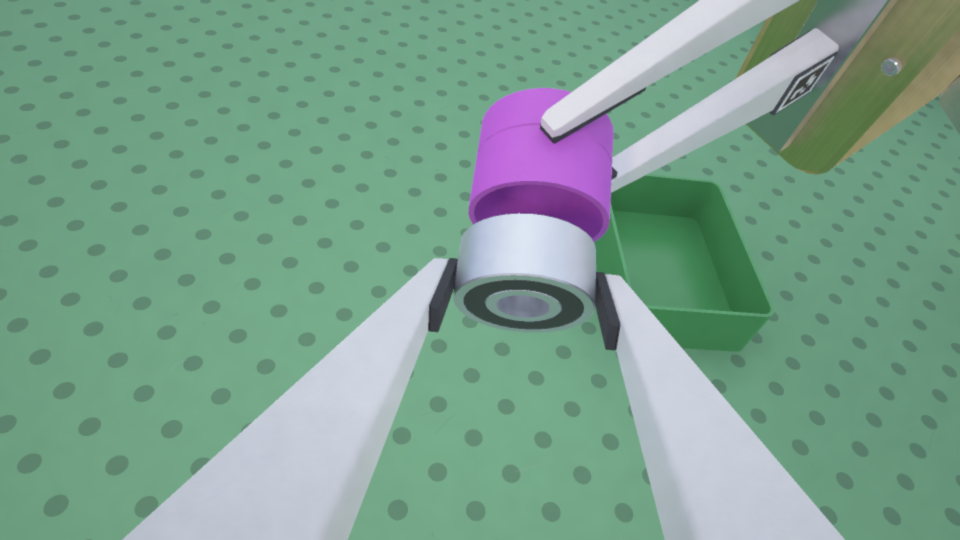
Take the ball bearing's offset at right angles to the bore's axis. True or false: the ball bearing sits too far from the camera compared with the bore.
False

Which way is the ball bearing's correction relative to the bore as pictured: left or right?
Right

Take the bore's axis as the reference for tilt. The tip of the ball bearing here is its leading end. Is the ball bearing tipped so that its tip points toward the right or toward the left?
Its tip points toward the left.

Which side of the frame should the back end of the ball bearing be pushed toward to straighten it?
Left

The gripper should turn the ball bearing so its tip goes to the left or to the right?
So the tip goes to the right.

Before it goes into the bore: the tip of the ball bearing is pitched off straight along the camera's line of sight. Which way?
Away from the lens

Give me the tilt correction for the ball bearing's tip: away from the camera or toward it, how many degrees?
Toward the camera, 3°
